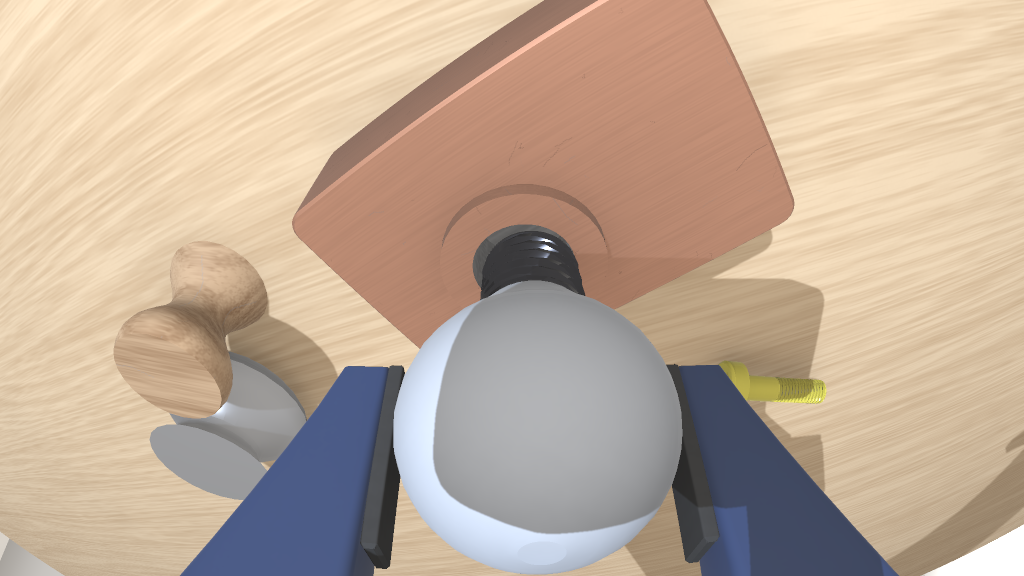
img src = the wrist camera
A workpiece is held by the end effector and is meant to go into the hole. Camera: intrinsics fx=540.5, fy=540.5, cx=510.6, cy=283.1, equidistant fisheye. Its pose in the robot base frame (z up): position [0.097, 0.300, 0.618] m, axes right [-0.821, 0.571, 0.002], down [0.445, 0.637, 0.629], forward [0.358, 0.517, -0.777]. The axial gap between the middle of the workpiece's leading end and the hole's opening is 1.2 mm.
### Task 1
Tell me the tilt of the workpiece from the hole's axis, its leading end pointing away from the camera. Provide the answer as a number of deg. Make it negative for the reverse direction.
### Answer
8
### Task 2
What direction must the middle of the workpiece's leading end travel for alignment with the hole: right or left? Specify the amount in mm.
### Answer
Left, 1 mm
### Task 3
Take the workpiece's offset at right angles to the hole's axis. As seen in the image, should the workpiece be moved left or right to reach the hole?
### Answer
Left
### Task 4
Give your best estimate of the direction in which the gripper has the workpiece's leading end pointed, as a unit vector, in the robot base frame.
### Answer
[0.07, 0.12, -0.99]
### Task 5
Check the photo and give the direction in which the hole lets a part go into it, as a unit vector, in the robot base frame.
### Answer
[0.00, 0.00, -1.00]
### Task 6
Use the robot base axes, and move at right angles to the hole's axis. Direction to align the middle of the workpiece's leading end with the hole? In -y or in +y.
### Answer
-y
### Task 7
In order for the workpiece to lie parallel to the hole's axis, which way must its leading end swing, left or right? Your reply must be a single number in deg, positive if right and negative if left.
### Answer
0
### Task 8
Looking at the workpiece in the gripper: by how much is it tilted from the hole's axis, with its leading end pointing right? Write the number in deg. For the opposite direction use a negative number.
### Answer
0
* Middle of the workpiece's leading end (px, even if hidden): [530, 272]
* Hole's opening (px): [524, 267]
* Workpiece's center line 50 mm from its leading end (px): [541, 521]
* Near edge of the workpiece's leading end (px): [529, 232]
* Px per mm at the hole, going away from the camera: 4.5
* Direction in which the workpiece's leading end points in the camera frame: [0.01, -0.52, 0.86]
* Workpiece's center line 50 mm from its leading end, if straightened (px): [543, 550]
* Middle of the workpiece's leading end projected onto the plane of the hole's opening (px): [530, 267]
